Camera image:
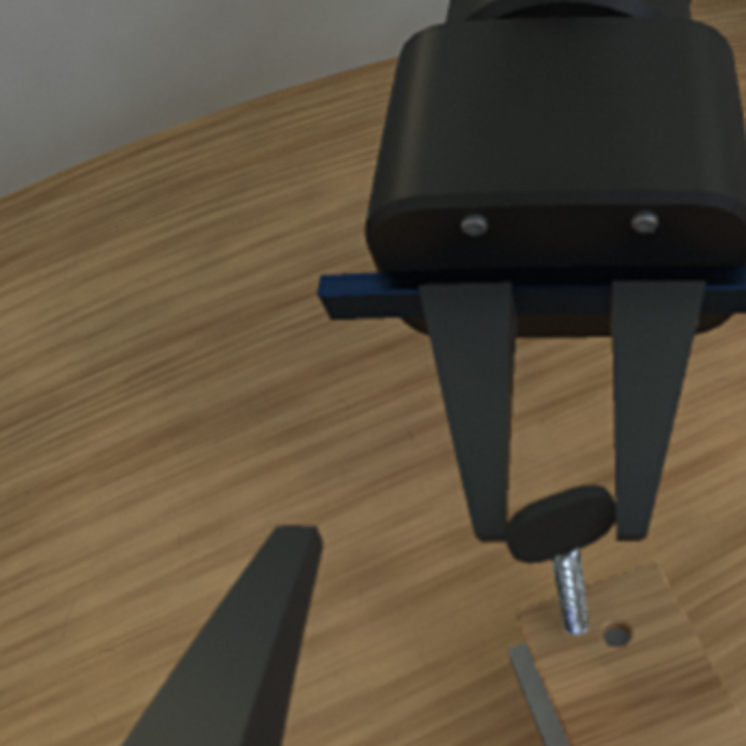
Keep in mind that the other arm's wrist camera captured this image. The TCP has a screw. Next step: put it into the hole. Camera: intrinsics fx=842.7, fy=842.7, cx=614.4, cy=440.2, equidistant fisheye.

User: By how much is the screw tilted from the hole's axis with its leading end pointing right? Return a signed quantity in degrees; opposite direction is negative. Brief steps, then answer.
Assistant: Leading end at (575, 624)
30 mm back along its center line: (565, 554)
If it were straight, that would be at (571, 550)
The difference has a component of 5.9 px left
At about 4.96 px/mm, that's 5.9 / 4.96 = 1.2 mm
Its upper end leans asin(1.2 / 30) = 2° that way, so its leading end points right
So: 2
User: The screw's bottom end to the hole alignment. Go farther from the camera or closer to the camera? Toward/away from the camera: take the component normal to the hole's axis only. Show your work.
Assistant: Leading end at (575, 624), hole at (616, 633)
Gap along the axis ≈ 0.3 mm
Pushed straight in, it lands at (576, 625)
Its miss has a component of 8.7 px farther from the camera
Scale that way ≈ 3.76 px/mm
Offset = 8.7 / 3.76 = 2.3 mm
So: closer
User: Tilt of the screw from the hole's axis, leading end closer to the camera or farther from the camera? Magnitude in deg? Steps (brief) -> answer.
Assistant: If it were straight, the screw would be seen about 30° from end-on
It's seen about 29° from end-on
Its upper end leans 30 - 29 = 1° closer to the camera, so its leading end points farther from the camera
So: farther, 1°
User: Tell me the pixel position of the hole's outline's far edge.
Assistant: (615, 621)
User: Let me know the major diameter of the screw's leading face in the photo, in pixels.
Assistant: 25 px
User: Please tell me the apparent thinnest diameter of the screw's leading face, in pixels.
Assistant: 22 px
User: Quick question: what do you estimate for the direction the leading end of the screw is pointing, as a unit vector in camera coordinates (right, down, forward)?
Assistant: [0.03, 0.65, 0.76]
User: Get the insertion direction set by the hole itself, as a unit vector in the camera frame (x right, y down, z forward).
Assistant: [-0.01, 0.67, 0.74]
